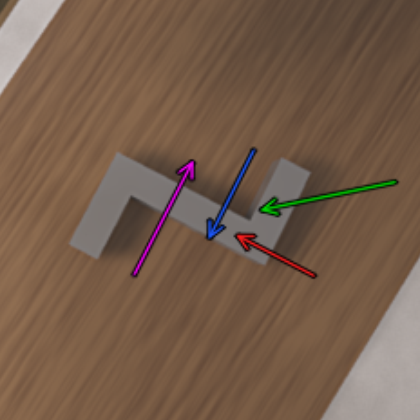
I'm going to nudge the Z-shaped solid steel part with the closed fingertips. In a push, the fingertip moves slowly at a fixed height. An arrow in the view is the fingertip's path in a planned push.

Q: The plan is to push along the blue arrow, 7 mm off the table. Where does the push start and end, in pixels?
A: From (253, 150) to (209, 236)

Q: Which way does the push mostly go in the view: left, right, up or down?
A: down

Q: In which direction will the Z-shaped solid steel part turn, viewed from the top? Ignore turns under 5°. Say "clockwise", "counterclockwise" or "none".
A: clockwise
